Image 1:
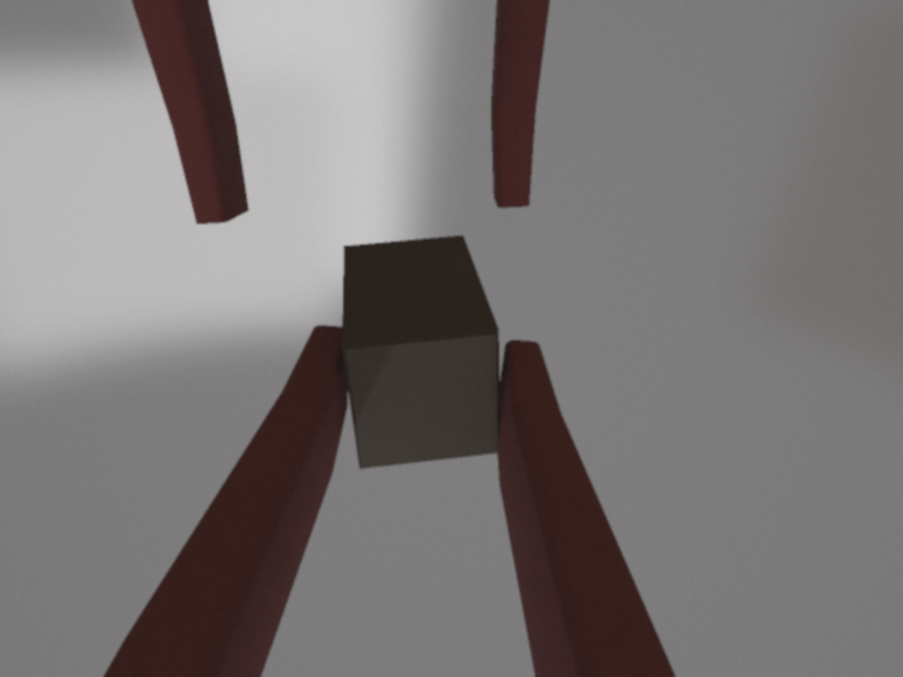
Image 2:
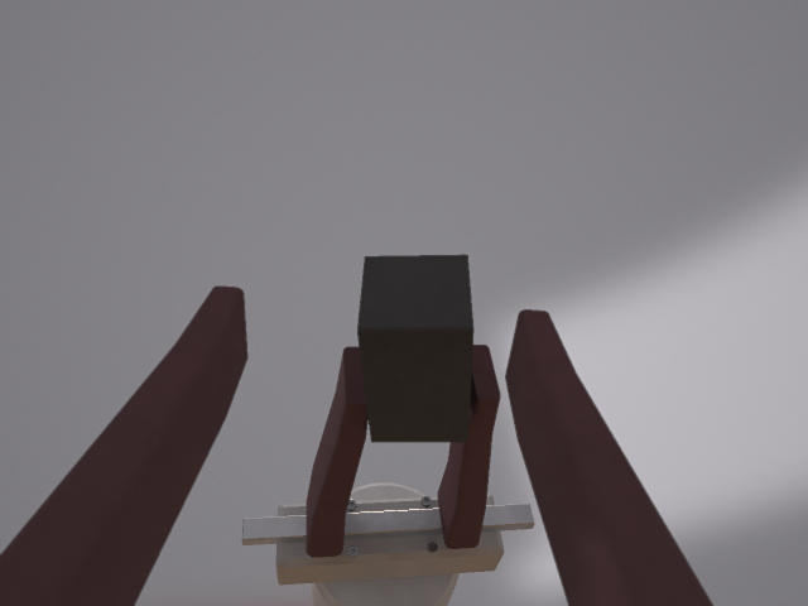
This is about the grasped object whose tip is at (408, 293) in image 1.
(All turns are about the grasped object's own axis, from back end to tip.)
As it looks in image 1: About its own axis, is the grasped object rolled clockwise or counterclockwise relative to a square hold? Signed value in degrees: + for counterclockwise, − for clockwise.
7
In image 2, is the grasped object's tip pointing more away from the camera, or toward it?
Toward
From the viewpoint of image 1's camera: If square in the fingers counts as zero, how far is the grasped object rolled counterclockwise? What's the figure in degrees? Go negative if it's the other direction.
7
